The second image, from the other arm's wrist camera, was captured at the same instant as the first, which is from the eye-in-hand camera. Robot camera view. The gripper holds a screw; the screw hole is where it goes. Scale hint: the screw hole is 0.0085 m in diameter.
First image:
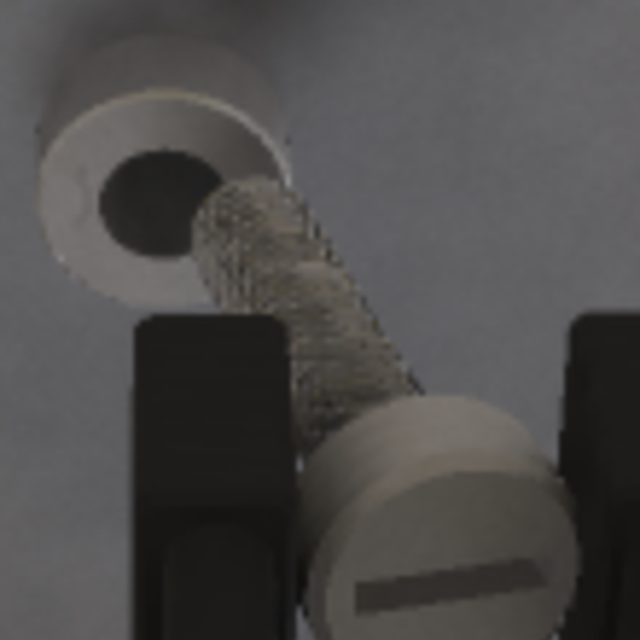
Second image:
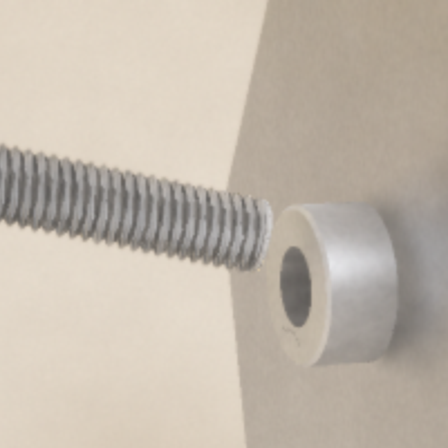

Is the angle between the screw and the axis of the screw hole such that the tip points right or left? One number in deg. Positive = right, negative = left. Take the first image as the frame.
-13

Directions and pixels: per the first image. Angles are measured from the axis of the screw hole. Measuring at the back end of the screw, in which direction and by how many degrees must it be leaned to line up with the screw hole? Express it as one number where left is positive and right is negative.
+13°

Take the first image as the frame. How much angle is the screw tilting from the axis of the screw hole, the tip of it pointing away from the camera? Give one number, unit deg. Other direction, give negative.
+7
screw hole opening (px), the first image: (164, 205)
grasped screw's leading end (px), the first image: (249, 231)
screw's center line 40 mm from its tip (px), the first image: (434, 552)
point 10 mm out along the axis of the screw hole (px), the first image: (164, 290)
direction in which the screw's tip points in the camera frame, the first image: [-0.22, -0.27, 0.94]
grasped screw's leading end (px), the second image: (259, 237)
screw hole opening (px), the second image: (295, 286)
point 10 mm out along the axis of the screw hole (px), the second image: (206, 293)
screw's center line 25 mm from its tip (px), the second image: (22, 188)
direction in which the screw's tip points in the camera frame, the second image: [0.92, 0.12, 0.38]
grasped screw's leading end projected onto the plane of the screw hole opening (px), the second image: (296, 234)
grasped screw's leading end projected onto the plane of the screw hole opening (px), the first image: (247, 196)

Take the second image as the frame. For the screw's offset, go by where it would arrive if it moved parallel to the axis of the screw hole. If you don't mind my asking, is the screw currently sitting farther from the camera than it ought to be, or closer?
closer

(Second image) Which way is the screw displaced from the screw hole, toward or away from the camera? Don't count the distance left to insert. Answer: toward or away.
toward
